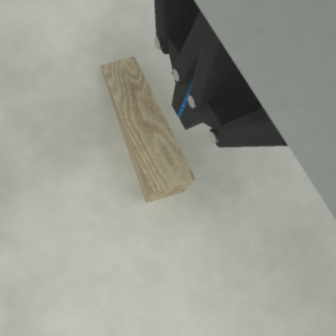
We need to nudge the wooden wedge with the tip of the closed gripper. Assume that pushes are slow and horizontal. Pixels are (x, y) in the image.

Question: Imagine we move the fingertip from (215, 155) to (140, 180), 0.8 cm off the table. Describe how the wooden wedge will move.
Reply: It slides, and turns clockwise by about 40° (seen from above).
